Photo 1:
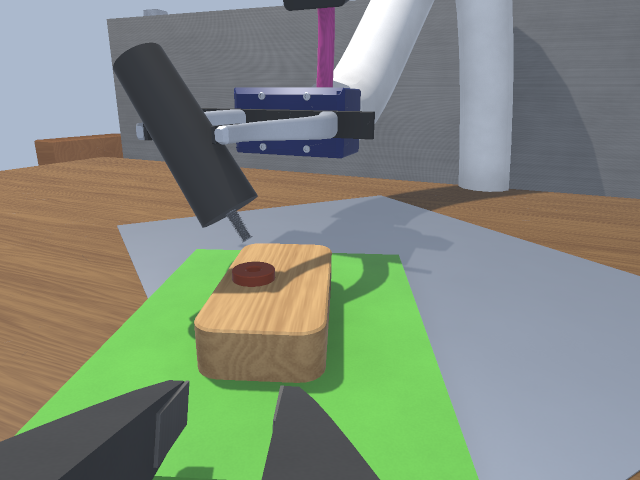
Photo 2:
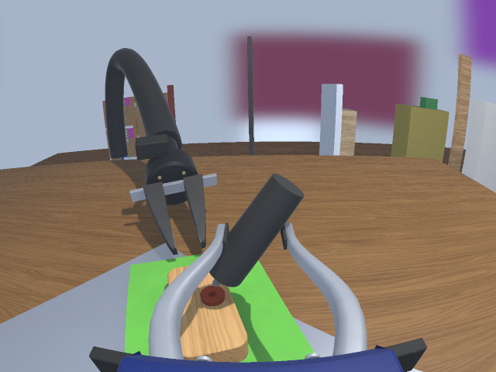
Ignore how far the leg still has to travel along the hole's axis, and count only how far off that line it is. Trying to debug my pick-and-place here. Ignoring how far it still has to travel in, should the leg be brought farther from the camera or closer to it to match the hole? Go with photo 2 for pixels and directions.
Farther

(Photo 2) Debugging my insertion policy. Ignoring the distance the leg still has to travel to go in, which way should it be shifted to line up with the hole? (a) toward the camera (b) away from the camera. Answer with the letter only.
b

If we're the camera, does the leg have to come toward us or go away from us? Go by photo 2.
away from us

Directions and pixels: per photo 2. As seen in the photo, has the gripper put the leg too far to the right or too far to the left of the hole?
It has put it too far to the right.

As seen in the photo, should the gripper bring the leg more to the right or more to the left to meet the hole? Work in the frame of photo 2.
It should bring it more to the left.

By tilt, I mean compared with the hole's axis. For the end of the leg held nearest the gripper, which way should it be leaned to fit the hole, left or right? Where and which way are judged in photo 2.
left

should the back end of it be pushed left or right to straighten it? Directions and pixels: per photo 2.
left
